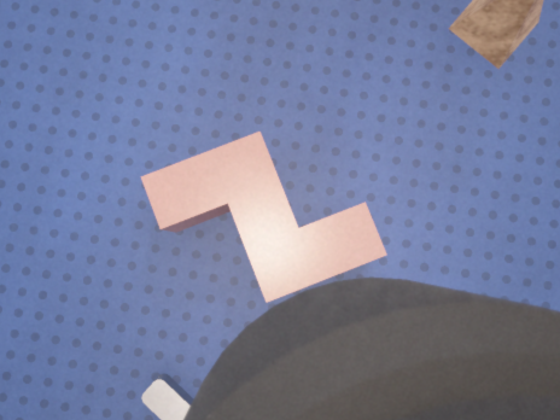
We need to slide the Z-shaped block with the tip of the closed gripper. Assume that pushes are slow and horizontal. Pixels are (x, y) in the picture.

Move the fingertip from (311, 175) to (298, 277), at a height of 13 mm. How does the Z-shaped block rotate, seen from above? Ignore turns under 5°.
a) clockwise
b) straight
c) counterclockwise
a

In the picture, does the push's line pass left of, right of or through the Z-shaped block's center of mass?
Right of it

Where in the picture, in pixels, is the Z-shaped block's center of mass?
(263, 218)
